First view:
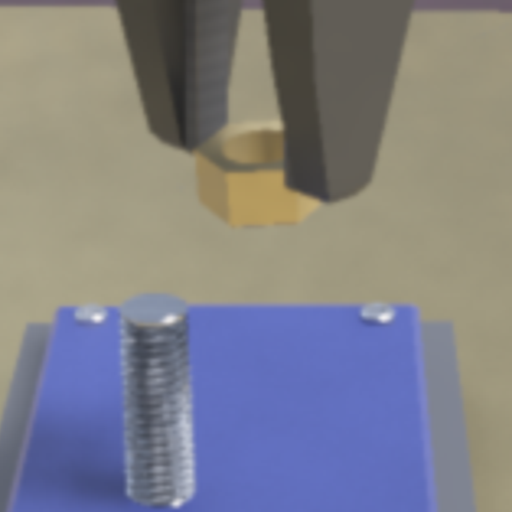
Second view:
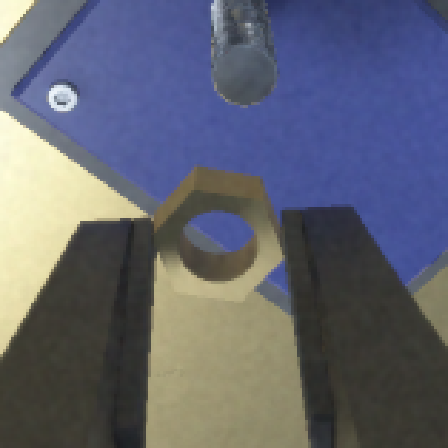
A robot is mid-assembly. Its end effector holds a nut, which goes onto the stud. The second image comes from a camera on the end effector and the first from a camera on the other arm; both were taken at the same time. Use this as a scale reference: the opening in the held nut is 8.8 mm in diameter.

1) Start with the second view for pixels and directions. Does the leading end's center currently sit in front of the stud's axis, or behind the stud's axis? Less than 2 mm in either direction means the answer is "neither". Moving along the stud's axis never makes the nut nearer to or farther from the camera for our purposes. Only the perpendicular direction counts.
behind

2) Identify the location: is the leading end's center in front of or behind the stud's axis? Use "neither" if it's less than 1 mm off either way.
behind

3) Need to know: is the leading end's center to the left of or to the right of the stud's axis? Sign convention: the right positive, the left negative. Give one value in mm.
-3.7

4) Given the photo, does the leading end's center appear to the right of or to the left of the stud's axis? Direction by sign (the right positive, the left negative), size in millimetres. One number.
-3.7

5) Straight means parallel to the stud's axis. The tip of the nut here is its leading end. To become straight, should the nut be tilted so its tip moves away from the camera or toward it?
It should be tilted so its tip moves toward the camera.

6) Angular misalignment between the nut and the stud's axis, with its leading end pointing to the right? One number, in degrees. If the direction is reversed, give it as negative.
1

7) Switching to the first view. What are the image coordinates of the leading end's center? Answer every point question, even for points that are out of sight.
[264, 200]

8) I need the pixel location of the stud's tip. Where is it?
[153, 306]

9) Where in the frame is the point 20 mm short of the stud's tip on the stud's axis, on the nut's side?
[146, 141]

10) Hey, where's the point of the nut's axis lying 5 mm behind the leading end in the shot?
[262, 160]

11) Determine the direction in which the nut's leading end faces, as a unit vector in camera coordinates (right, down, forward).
[0.13, 0.88, 0.46]

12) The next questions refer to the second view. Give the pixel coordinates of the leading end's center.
[219, 220]

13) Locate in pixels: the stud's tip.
[244, 76]

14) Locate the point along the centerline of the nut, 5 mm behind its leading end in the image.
[218, 239]

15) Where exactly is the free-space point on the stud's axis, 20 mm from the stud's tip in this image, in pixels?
[250, 151]

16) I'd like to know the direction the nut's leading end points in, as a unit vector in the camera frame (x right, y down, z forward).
[-0.03, -0.42, 0.91]

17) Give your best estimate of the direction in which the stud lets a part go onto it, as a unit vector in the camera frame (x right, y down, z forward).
[-0.06, -0.49, 0.87]

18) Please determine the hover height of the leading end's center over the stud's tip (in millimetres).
10.0 mm

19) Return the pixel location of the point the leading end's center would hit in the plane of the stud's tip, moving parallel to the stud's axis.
[218, 180]

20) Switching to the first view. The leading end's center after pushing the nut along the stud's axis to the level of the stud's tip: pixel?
[266, 281]
